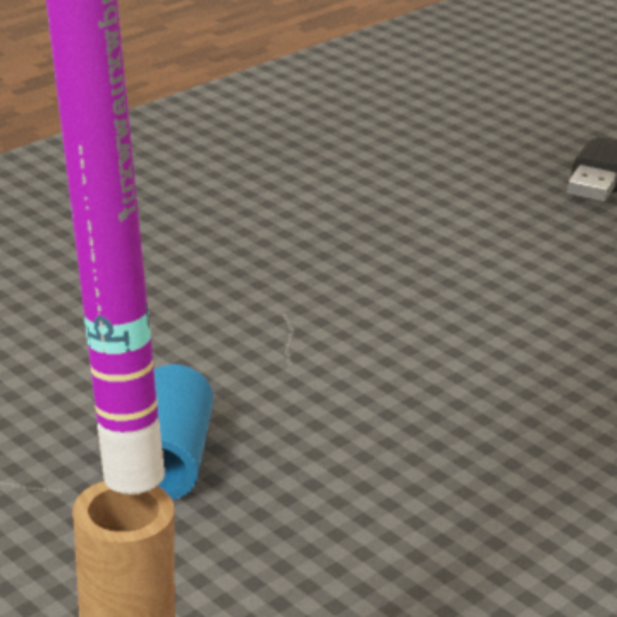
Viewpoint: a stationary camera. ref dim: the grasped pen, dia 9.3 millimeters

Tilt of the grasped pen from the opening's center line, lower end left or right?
Right
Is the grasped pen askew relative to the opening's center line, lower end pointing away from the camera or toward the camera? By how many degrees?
5 degrees toward
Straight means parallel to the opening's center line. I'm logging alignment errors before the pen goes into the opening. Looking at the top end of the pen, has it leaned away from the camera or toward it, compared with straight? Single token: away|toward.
away
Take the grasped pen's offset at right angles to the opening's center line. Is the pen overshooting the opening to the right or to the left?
right
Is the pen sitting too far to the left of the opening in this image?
No
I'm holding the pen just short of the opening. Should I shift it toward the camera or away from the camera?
I should shift it toward the camera.
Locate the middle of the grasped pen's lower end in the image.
(134, 481)
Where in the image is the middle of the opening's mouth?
(123, 509)
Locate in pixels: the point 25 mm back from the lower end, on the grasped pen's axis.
(119, 339)
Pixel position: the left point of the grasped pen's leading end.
(111, 483)
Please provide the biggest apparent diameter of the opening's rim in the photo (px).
71
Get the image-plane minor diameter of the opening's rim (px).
45
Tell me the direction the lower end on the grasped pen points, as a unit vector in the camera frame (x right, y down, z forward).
[0.05, 0.86, 0.50]
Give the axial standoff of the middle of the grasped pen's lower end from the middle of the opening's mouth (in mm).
2.7
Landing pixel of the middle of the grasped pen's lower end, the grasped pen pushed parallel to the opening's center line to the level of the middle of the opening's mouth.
(135, 495)
